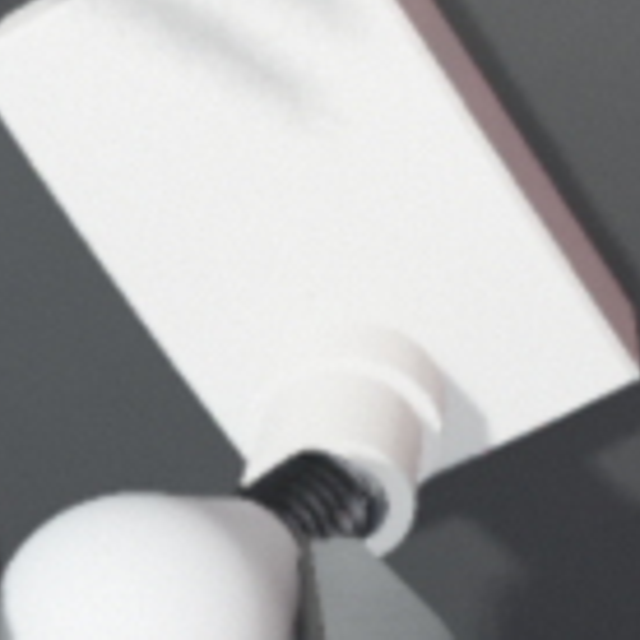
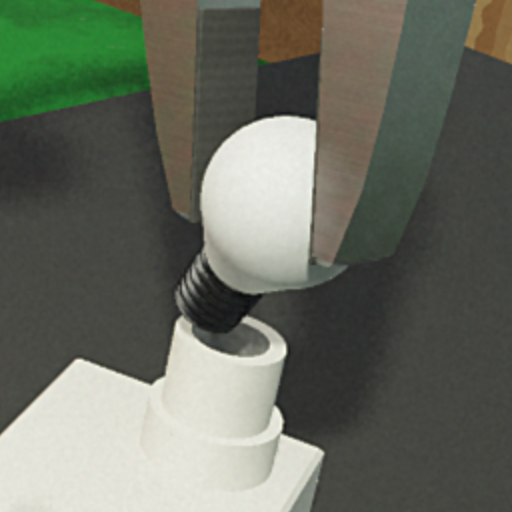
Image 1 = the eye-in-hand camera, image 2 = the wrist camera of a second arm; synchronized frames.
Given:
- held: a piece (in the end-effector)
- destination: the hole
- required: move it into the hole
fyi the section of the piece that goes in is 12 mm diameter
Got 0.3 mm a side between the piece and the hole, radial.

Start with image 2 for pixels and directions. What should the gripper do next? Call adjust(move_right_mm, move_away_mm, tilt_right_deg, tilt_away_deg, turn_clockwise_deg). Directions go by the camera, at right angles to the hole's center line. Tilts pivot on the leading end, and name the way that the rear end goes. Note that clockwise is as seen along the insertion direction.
adjust(4.9, 3.4, -19, 22, 0)
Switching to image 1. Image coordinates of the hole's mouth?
(326, 504)
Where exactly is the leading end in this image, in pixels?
(330, 495)
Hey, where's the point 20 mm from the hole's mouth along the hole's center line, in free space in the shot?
(297, 626)
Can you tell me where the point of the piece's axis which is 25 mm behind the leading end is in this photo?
(156, 619)
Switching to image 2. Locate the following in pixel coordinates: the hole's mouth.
(230, 336)
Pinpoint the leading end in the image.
(205, 304)
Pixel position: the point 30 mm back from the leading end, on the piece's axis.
(297, 189)
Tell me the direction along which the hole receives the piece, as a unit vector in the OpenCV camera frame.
[-0.14, 0.94, 0.31]
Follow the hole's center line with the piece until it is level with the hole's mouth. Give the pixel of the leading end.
(198, 339)
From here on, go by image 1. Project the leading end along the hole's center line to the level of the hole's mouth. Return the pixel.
(337, 460)
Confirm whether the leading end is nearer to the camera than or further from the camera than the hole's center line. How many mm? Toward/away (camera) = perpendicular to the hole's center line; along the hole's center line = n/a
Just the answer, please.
Nearer, 5.9 mm
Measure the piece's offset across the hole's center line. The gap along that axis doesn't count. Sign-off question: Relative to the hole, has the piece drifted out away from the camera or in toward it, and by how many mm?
In toward the camera, 5.9 mm
